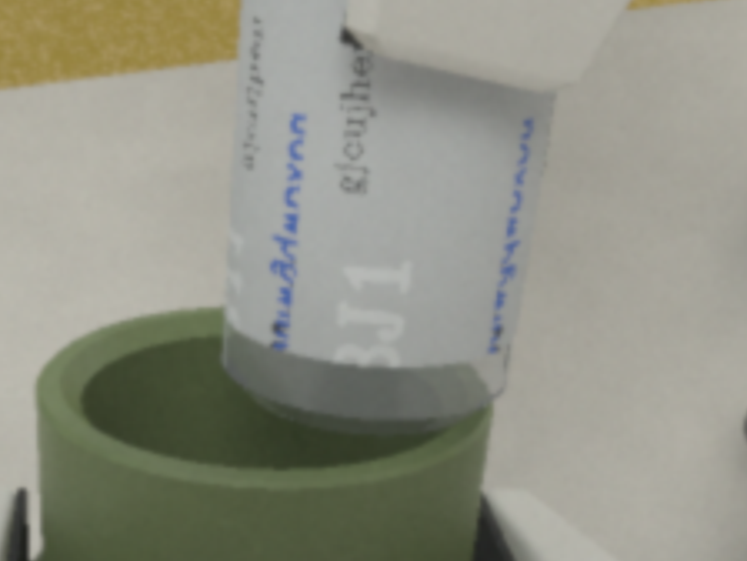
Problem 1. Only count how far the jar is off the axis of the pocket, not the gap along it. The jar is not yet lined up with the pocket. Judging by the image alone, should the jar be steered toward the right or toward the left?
Toward the left
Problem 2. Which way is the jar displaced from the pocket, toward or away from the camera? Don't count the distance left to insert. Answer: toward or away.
toward
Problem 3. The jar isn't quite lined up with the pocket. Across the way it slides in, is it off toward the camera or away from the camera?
toward
